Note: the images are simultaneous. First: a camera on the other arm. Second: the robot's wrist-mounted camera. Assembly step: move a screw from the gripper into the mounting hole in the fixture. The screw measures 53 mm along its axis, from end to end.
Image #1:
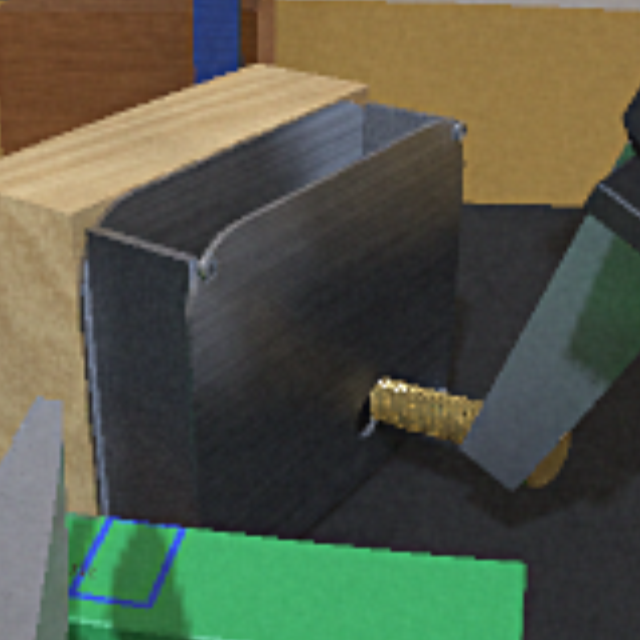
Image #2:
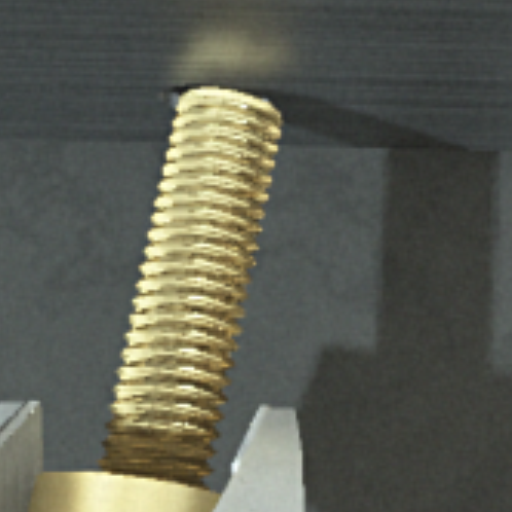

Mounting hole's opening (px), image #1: [368, 416]
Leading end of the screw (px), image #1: [381, 399]
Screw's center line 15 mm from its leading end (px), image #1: [426, 411]
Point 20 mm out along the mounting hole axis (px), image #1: [432, 438]
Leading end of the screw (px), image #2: [231, 108]
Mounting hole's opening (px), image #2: [214, 100]
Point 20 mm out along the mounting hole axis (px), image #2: [202, 270]
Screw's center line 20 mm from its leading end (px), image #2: [196, 277]
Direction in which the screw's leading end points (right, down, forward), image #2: [0.12, -0.93, 0.34]
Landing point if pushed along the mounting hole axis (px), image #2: [233, 89]
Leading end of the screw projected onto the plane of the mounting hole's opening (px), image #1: [374, 396]
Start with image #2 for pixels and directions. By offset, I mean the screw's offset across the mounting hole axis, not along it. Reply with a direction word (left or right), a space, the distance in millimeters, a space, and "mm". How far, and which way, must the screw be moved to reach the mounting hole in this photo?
left 2.0 mm
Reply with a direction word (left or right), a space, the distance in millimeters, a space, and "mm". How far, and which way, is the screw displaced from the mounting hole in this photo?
right 2.0 mm
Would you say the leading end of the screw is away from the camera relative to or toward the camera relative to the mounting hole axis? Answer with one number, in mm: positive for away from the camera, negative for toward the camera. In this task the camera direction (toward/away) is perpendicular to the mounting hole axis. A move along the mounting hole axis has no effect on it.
-5.2
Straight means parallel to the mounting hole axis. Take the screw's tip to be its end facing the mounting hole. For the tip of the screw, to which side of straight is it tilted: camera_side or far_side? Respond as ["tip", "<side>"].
["tip", "far_side"]
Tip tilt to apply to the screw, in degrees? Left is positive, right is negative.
+7°
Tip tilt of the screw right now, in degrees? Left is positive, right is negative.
-7°
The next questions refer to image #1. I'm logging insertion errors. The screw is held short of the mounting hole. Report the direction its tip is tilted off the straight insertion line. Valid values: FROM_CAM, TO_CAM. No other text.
FROM_CAM
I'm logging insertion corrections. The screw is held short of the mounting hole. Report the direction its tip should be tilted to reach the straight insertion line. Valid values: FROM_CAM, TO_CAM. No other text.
TO_CAM
